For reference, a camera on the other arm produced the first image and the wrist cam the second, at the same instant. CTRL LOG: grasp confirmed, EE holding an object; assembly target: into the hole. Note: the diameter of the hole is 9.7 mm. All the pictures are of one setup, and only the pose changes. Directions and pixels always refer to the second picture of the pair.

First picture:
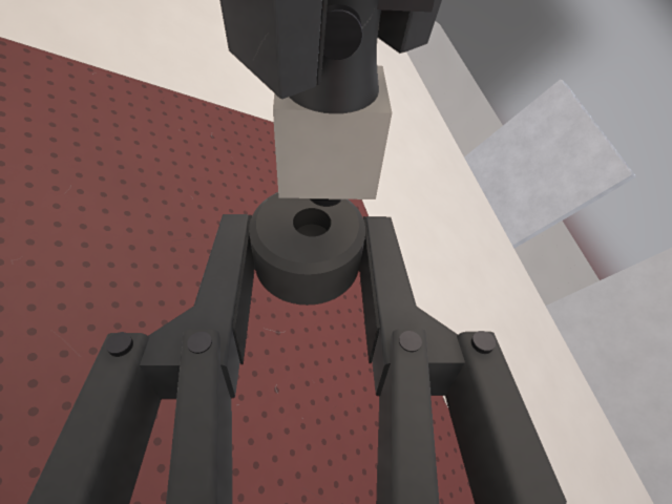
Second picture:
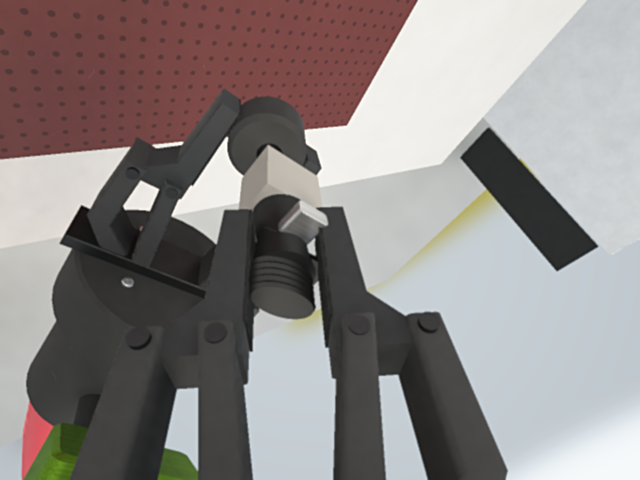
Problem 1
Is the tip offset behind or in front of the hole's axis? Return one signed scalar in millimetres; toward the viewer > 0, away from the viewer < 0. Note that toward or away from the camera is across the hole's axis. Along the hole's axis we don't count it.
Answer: -0.2

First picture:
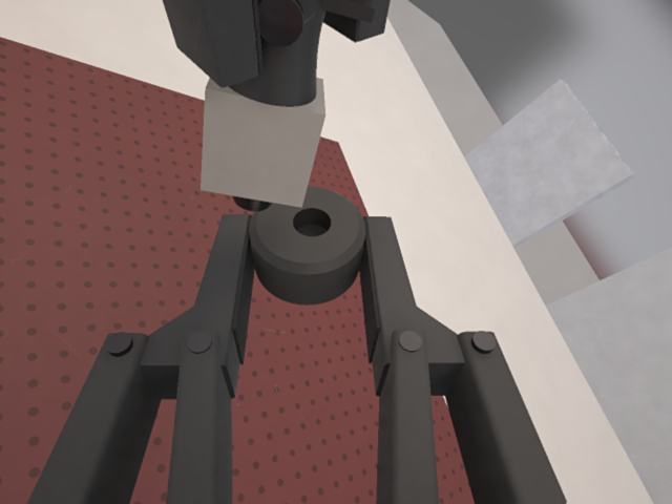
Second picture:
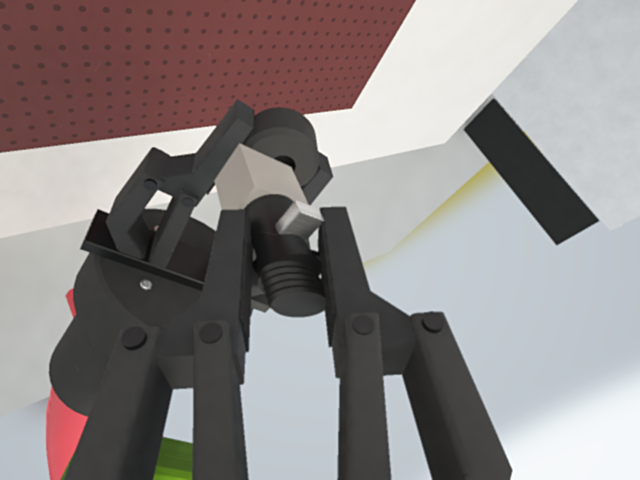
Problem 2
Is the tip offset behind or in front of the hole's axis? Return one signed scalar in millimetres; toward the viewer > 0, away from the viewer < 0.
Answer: 7.1

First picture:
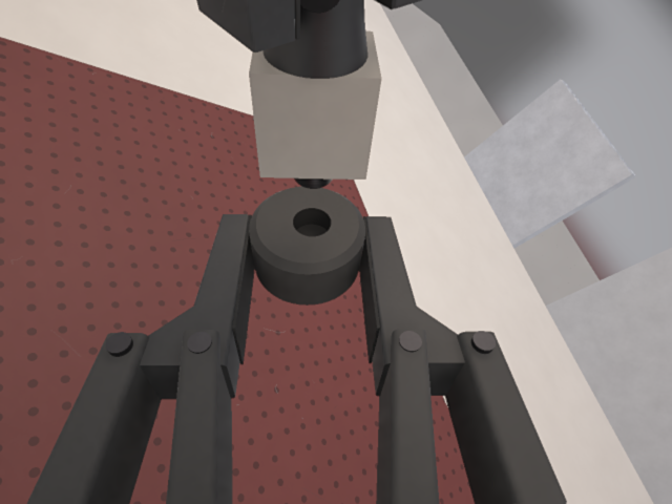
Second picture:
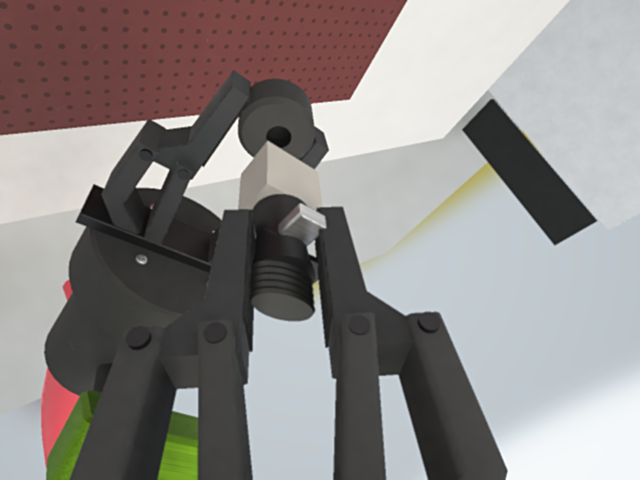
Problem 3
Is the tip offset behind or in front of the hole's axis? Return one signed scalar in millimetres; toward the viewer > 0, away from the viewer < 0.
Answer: 0.0

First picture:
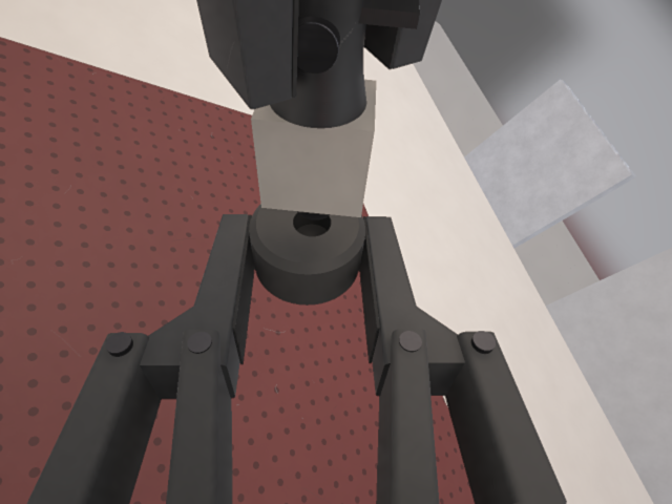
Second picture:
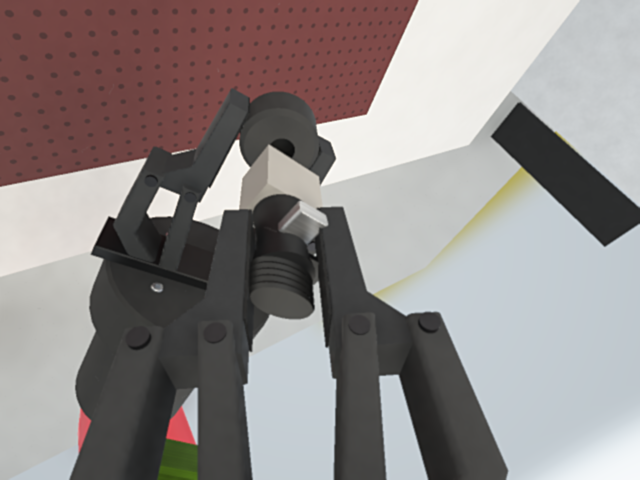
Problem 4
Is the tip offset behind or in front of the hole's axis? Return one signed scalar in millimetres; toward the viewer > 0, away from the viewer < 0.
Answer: -2.2

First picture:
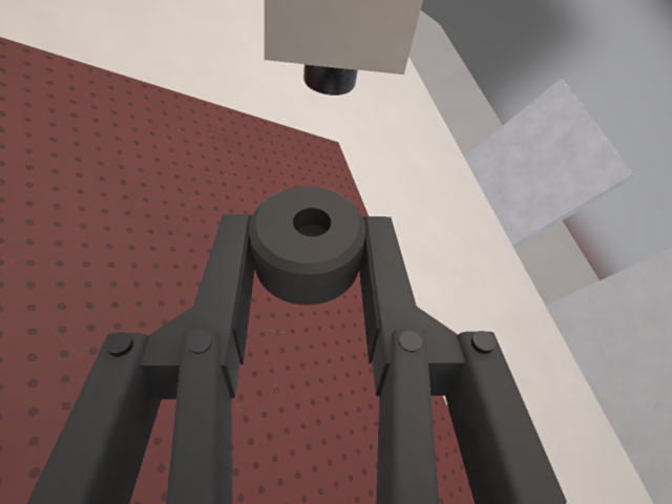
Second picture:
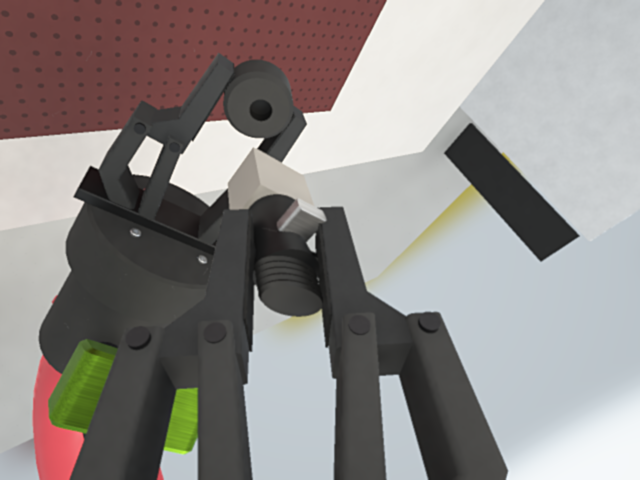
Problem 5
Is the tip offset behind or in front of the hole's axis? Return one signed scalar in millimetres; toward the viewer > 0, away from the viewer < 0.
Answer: -3.8
